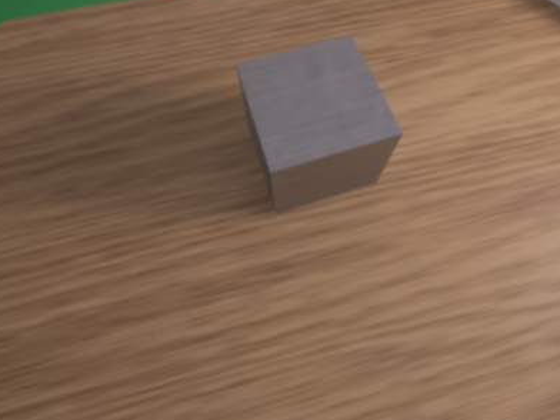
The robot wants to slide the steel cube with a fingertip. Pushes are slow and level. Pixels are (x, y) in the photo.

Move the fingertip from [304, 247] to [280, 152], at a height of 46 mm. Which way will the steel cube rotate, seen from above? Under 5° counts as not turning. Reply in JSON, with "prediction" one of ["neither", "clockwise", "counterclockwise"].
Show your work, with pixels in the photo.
In the photo, it goes mostly up.
The center of mass is at [311, 127]. Projected to the push's height, it's at [314, 103].
The push's line passes left of the center of mass.
Pushing up, left of the center of mass, turns it clockwise.
Answer: {"prediction": "clockwise"}
